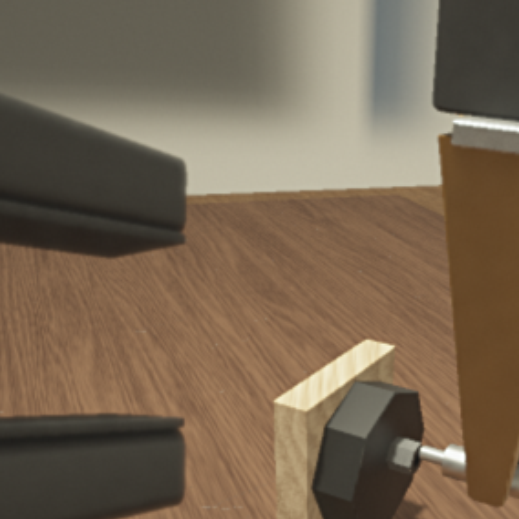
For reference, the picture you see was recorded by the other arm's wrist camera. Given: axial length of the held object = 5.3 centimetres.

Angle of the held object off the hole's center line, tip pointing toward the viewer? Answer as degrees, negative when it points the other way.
0

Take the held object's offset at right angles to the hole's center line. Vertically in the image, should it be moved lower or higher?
Lower

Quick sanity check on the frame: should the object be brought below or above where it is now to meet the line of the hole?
Below
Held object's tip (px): (421, 452)
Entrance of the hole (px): (417, 459)
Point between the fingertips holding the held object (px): (497, 486)
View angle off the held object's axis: 70 degrees
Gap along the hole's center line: 2 mm
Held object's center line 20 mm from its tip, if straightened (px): (470, 466)
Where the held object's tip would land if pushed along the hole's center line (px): (417, 450)
